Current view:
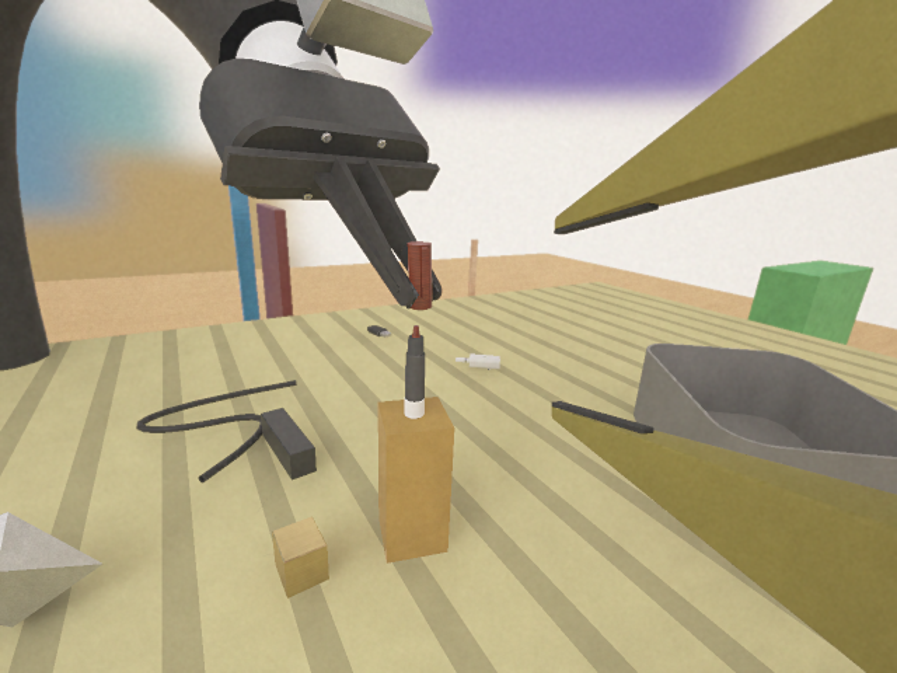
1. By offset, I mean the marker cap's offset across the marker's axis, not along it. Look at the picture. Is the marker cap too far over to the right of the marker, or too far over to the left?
right
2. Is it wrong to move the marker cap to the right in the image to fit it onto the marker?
Yes
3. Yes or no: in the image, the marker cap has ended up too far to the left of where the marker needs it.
No
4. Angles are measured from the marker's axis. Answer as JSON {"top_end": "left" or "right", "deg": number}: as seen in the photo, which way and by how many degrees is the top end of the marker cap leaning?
{"top_end": "left", "deg": 2}
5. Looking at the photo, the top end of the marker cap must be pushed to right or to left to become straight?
right
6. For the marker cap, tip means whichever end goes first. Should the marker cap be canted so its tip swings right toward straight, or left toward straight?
Left
